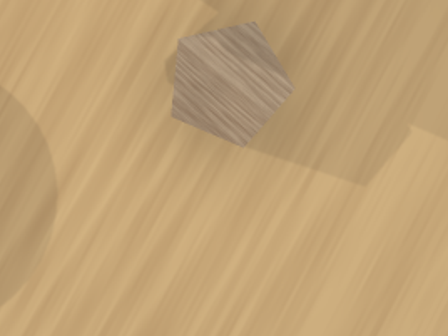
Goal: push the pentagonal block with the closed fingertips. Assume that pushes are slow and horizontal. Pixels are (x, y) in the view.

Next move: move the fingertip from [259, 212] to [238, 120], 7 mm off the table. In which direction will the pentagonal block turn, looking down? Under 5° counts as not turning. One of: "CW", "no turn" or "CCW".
no turn
